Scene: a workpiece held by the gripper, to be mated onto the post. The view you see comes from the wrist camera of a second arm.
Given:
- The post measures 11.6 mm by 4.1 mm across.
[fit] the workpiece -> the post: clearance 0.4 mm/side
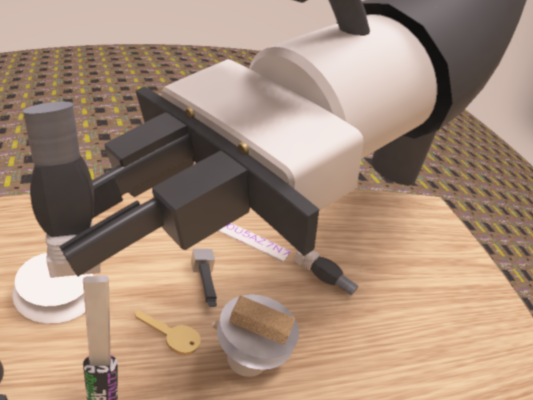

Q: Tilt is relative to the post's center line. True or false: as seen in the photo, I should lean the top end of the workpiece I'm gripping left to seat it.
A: False
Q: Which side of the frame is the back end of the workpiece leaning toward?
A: Left
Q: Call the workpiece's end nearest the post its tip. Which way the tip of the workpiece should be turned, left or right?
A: It should be turned to the left.
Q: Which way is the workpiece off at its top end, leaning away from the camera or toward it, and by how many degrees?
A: Away from the camera, 2°
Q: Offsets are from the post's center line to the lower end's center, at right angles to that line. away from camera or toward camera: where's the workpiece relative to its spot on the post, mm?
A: toward camera, 8 mm
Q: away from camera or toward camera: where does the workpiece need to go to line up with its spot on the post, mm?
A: away from camera, 8 mm
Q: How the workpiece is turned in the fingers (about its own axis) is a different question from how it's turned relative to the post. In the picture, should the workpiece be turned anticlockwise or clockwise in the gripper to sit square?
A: anticlockwise
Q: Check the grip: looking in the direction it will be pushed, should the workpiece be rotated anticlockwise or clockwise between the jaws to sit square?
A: It should be rotated anticlockwise between the jaws.
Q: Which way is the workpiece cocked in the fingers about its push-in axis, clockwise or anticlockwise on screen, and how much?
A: clockwise, 24°
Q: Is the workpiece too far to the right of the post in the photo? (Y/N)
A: N
